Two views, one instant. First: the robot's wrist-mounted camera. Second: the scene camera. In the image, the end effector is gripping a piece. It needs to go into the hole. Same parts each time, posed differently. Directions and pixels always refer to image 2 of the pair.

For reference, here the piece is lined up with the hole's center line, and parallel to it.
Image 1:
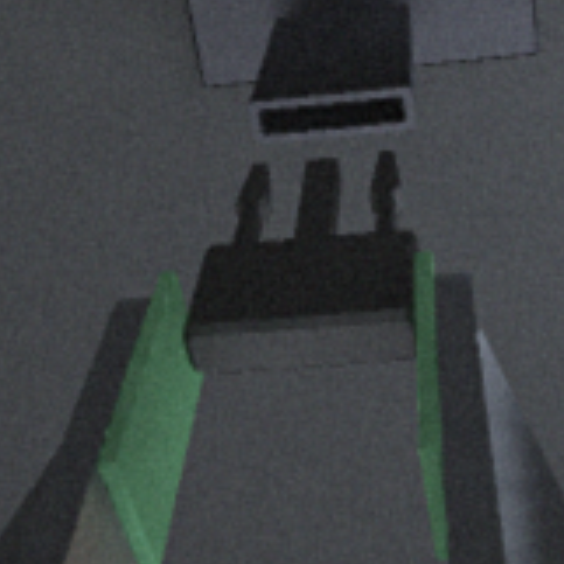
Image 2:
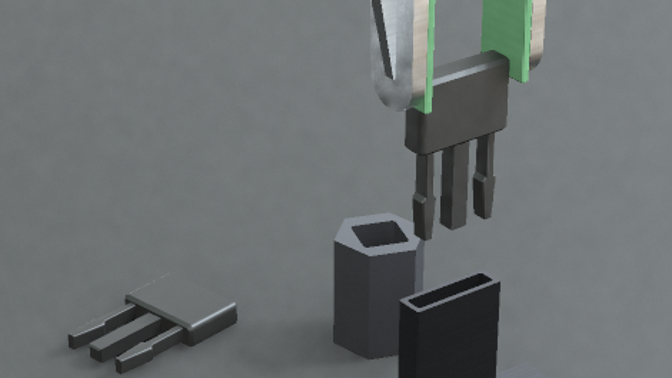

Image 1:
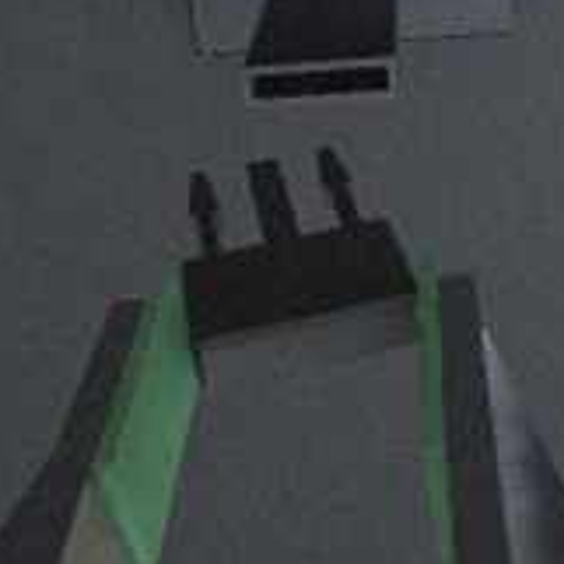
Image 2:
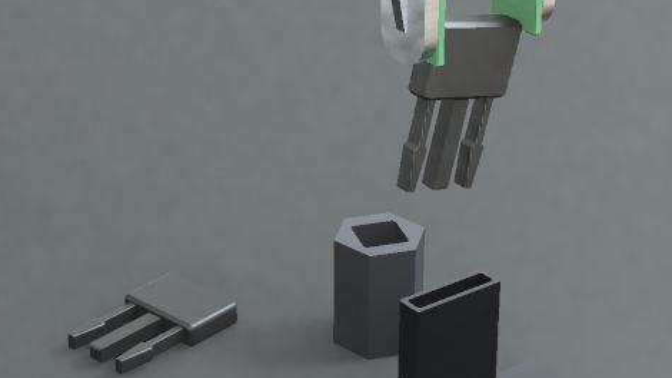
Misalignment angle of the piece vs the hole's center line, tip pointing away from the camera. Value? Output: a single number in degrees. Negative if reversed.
-9
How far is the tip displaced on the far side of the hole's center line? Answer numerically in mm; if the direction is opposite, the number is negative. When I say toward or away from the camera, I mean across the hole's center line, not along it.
-4
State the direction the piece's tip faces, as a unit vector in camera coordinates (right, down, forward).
[-0.20, 0.92, 0.33]

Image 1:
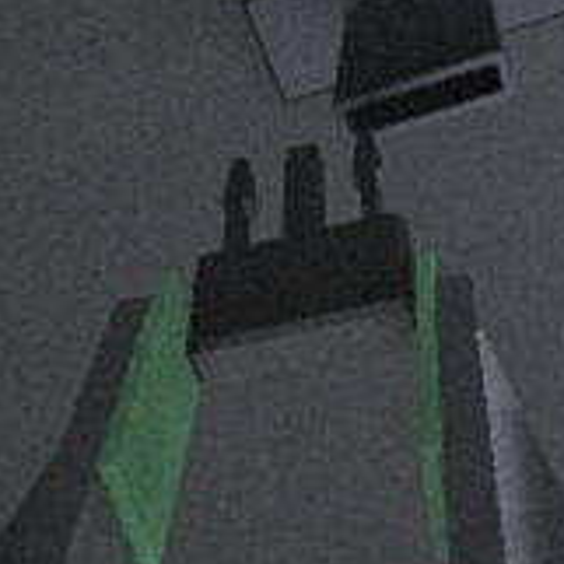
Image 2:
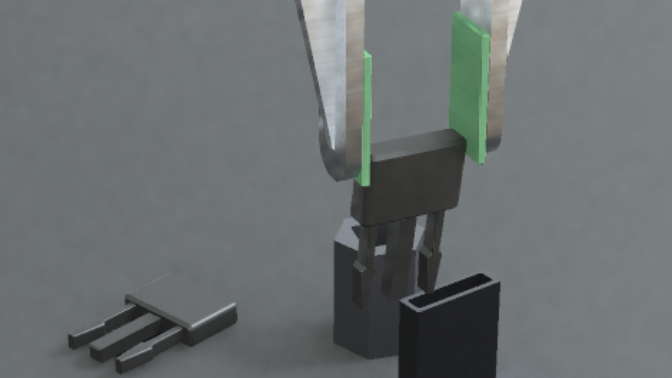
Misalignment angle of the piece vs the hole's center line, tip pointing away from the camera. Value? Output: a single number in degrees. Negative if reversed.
+2
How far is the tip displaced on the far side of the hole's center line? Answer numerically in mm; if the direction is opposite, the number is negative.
-13
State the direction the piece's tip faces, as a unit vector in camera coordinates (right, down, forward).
[-0.09, 0.86, 0.50]

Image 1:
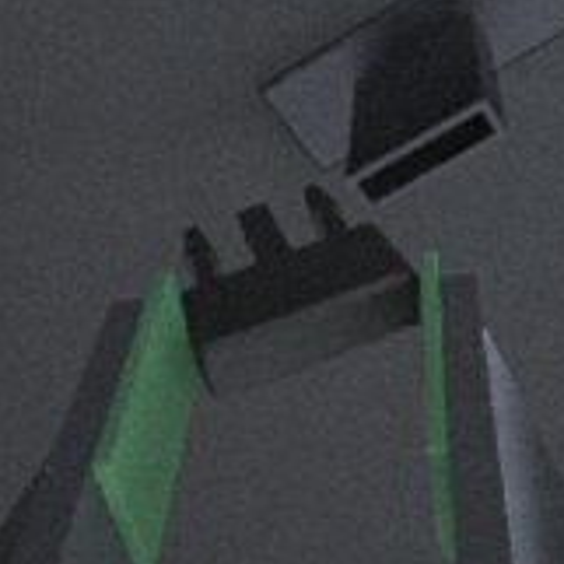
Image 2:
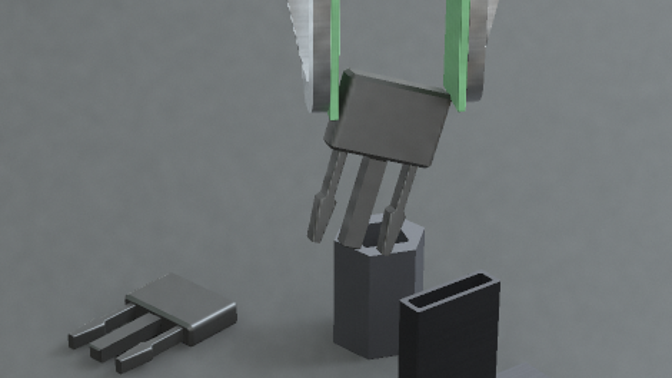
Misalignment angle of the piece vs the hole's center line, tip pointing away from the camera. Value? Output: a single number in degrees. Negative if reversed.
-13
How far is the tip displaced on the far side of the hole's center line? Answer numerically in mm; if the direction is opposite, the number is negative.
-6
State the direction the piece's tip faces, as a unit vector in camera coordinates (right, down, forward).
[-0.28, 0.93, 0.25]
